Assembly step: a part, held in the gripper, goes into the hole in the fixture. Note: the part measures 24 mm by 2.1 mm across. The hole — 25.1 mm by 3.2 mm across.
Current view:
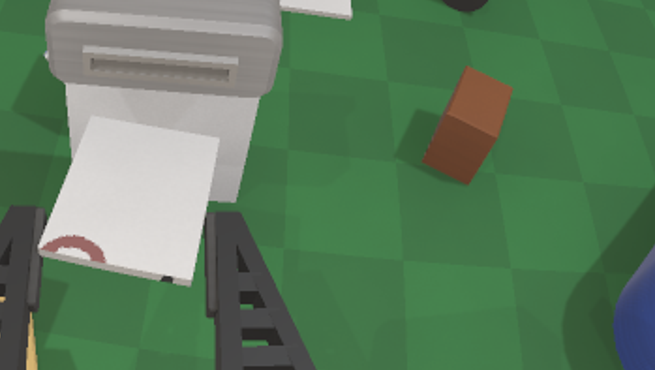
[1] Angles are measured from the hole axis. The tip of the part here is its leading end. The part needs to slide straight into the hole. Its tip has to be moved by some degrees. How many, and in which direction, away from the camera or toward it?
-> 9 degrees, toward the camera.

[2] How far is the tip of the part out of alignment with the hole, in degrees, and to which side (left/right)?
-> 7 degrees, right

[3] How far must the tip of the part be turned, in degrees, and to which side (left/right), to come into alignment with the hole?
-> 7 degrees, left

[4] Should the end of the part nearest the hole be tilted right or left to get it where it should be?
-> left

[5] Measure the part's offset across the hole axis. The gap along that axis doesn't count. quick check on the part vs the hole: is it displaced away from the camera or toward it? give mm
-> away from the camera, 8.4 mm

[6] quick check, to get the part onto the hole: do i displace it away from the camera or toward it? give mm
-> toward the camera, 8.4 mm
